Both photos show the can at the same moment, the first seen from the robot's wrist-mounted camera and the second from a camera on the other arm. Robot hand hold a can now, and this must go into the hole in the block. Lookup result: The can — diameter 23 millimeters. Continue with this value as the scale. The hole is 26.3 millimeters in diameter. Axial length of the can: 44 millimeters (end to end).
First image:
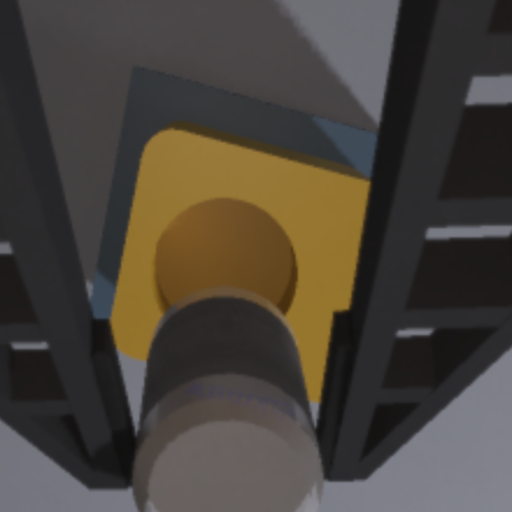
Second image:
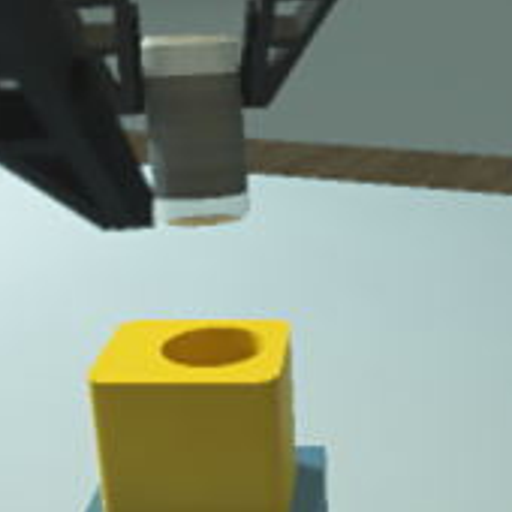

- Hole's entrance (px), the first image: [224, 276]
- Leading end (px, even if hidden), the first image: [223, 356]
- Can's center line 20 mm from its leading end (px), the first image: [225, 410]
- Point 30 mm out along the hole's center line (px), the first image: [226, 310]
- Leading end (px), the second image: [203, 220]
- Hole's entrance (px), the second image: [213, 346]
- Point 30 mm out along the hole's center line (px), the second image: [204, 231]
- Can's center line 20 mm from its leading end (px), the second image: [196, 137]
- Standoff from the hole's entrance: 30.7 mm
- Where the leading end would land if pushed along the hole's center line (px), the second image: [212, 335]
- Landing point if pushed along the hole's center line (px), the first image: [221, 315]
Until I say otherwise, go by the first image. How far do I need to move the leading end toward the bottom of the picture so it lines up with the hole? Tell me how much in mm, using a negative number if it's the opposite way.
-6.9
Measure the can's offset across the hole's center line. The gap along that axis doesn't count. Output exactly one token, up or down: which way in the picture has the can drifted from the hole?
down
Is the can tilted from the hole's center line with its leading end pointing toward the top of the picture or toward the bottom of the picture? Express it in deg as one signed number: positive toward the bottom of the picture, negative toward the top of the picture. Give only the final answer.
-8
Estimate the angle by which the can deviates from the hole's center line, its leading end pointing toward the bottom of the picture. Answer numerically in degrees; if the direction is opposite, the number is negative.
-8
